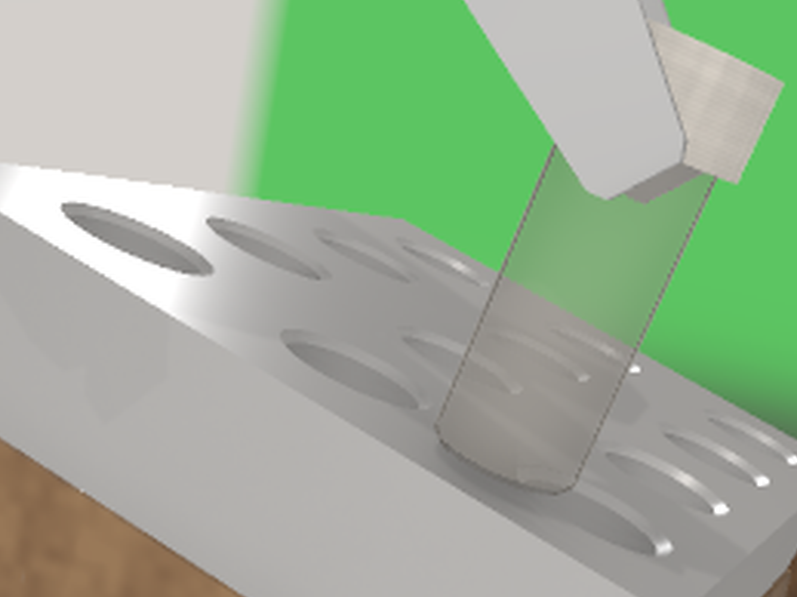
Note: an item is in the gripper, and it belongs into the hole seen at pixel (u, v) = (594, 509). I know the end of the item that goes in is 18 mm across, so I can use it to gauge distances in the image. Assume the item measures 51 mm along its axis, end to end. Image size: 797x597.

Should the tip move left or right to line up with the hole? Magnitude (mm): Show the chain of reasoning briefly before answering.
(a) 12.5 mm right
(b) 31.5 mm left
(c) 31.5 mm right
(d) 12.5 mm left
Tip at (502, 461), hole at (594, 509)
Gap along the axis ≈ 2.0 mm
Pushed straight in, it lands at (494, 475)
Its miss has a component of 104.3 px left
Scale that way ≈ 8.35 px/mm
Offset = 104.3 / 8.35 = 12.5 mm
=> a
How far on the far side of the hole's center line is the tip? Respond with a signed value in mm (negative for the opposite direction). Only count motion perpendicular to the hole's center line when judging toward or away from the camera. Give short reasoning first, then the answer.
Tip at (502, 461), hole at (594, 509)
Gap along the axis ≈ 2.0 mm
Pushed straight in, it lands at (494, 475)
Its miss has a component of 16.2 px towards the camera
Scale that way ≈ 2.14 px/mm
Offset = 16.2 / 2.14 = 7.6 mm
=> -7.6
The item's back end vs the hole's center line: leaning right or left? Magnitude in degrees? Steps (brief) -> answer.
Tip at (502, 461)
50 mm back along its center line: (684, 49)
If it were straight, that would be at (705, 60)
The difference has a component of 23.4 px left
At about 9.31 px/mm, that's 23.4 / 9.31 = 2.5 mm
Its back end leans asin(2.5 / 50) = 3° that way, so its tip points right
=> 3 degrees left
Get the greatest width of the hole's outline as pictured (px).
152
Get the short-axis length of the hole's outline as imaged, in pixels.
38
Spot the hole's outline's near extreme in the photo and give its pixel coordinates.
(587, 528)
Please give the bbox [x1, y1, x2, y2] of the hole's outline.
[526, 471, 662, 550]
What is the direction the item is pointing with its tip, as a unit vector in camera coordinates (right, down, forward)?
[-0.39, 0.87, 0.29]
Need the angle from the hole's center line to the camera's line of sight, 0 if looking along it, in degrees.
75
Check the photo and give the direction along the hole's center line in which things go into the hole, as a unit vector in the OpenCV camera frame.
[-0.44, 0.86, 0.27]
